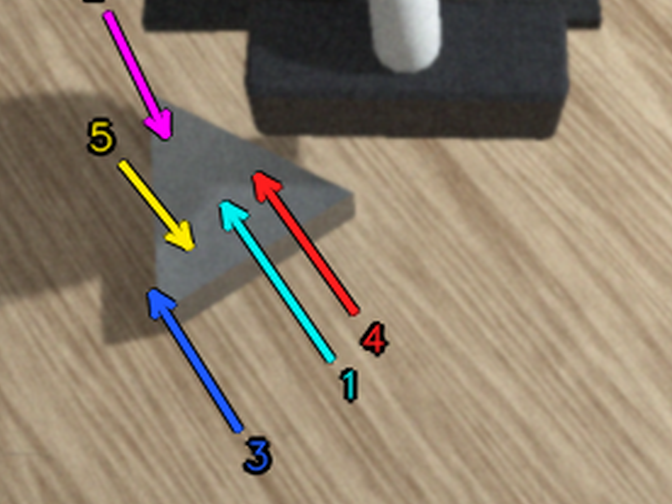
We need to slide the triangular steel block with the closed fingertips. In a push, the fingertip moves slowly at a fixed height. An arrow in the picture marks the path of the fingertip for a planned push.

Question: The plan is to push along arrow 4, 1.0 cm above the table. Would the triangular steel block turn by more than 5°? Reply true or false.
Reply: true
